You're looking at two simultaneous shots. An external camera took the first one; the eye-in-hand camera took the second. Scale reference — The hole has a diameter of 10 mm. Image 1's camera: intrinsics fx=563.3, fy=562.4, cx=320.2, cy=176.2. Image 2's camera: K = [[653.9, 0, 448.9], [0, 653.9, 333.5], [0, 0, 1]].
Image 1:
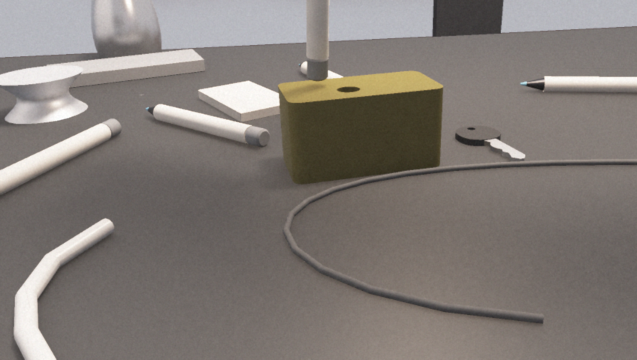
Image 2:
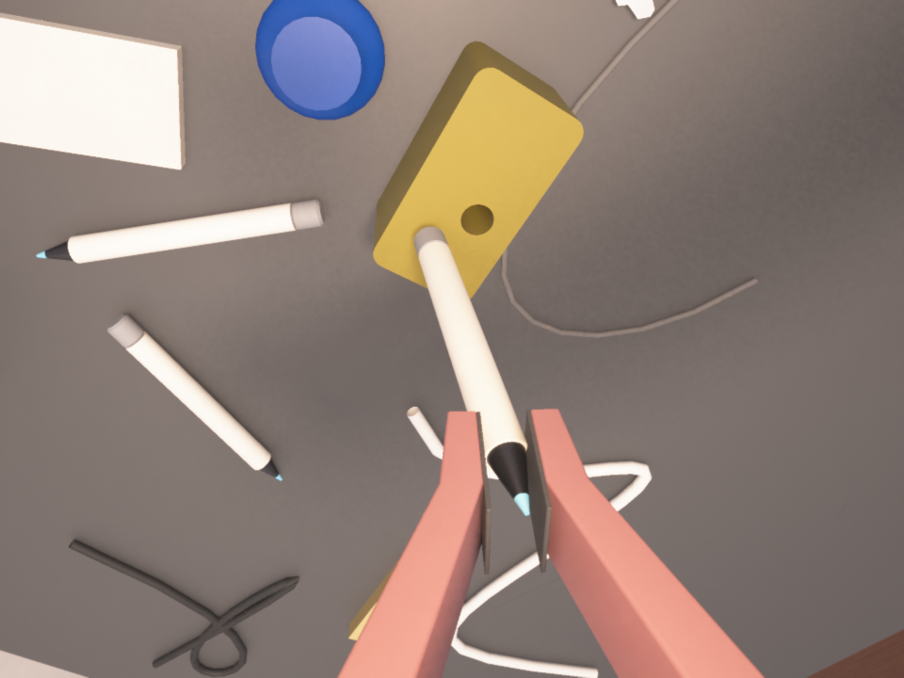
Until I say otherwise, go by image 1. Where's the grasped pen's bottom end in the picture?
(317, 78)
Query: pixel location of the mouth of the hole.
(348, 89)
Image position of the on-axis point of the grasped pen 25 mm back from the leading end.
(317, 20)
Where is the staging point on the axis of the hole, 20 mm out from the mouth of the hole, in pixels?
(347, 41)
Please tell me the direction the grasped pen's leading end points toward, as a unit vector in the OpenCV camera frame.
[0.00, 0.85, 0.52]
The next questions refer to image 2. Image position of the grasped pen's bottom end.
(428, 239)
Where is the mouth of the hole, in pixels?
(477, 220)
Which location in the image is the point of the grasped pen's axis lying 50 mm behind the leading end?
(465, 342)
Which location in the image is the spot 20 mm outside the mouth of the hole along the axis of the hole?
(484, 250)
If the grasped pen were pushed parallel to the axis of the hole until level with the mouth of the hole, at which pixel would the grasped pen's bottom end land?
(428, 233)
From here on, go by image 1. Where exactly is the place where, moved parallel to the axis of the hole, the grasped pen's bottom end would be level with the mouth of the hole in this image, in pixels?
(317, 86)
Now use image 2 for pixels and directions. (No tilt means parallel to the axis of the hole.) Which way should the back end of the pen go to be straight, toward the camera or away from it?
Toward the camera, by 4.6°.
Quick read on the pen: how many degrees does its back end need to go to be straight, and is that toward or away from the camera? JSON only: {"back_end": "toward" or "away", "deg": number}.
{"back_end": "toward", "deg": 4.6}
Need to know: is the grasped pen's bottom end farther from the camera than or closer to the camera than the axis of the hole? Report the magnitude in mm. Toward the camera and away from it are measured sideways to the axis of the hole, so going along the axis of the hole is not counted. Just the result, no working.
farther, 1.8 mm
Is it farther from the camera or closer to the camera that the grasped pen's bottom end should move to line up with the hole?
closer
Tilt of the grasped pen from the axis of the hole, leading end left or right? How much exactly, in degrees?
left, 7.2 deg
